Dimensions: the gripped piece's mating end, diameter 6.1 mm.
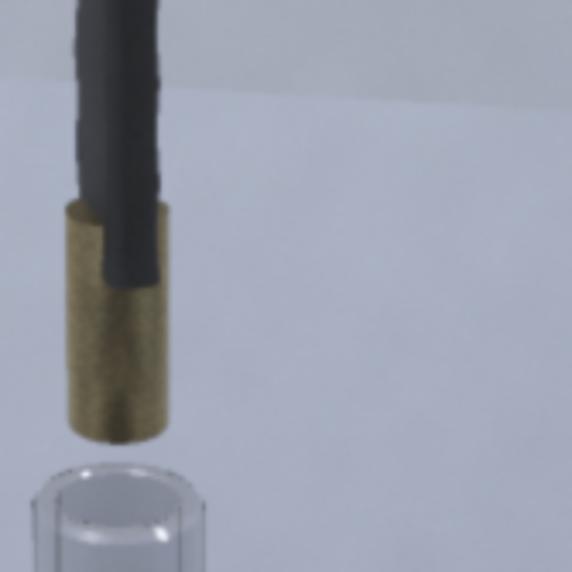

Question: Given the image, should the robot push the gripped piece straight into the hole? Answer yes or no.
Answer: No. Move the gripped piece 6.5 mm to the near side. Then slide it straight in.
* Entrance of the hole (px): (118, 497)
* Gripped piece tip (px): (118, 423)
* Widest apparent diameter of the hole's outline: 123 px
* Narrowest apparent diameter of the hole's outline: 55 px
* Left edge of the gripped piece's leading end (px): (66, 423)
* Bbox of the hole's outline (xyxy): [56, 470, 179, 525]
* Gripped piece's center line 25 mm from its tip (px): (115, 10)
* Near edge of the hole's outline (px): (118, 525)
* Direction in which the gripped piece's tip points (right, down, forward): [0.02, 0.98, 0.20]
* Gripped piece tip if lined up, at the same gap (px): (117, 472)
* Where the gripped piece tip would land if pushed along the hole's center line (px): (118, 447)
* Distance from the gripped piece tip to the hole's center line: 6.5 mm
